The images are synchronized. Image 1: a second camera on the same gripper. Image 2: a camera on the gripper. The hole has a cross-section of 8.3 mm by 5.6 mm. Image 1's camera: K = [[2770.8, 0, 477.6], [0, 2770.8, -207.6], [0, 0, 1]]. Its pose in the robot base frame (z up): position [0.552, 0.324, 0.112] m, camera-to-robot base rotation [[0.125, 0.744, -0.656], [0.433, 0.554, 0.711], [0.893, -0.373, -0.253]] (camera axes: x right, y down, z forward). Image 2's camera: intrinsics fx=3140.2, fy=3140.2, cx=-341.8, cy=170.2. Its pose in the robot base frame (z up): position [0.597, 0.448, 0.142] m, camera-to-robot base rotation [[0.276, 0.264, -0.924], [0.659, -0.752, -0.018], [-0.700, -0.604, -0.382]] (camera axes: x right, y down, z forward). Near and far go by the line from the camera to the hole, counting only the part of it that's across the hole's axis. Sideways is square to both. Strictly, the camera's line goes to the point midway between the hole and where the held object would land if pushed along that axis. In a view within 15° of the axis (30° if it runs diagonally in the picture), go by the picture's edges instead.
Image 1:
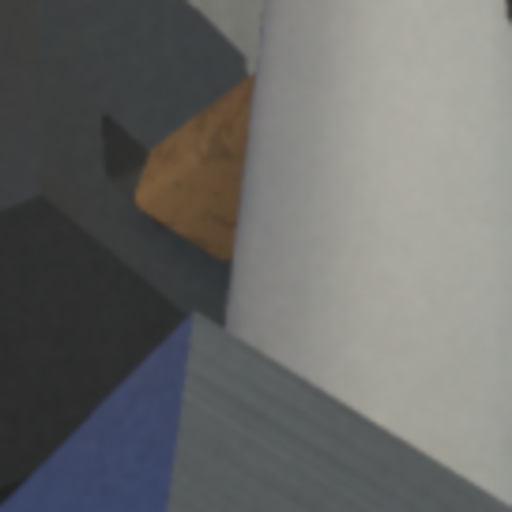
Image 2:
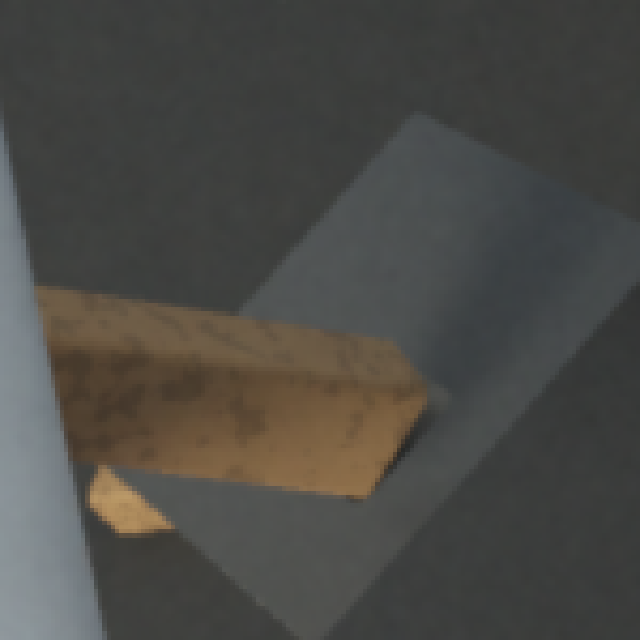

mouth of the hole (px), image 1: (135, 171)
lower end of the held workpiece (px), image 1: (193, 202)
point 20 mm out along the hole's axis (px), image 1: (398, 68)
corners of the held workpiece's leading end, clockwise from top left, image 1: (155, 140), (252, 202), (231, 265), (131, 203)
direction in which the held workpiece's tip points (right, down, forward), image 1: [-0.60, 0.48, 0.64]
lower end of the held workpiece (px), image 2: (374, 418)
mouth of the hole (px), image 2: (384, 435)
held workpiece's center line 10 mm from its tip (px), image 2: (232, 398)
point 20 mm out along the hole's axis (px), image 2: (162, 228)
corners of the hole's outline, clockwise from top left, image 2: (408, 365), (456, 397), (359, 506), (313, 472)
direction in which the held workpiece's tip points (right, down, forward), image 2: [0.88, 0.14, 0.46]
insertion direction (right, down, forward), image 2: [0.70, 0.60, 0.38]
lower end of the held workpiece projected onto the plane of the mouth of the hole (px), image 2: (420, 461)
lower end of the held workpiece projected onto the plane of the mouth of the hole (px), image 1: (137, 224)
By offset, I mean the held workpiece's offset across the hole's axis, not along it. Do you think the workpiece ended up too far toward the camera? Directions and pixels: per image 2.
Yes
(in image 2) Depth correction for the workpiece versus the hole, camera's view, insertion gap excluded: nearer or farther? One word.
farther
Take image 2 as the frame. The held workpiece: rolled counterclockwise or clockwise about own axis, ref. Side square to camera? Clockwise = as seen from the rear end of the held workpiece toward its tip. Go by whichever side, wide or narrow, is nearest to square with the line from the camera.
clockwise
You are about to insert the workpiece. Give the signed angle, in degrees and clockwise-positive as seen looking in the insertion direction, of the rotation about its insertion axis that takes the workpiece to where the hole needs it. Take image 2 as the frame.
-16.0°
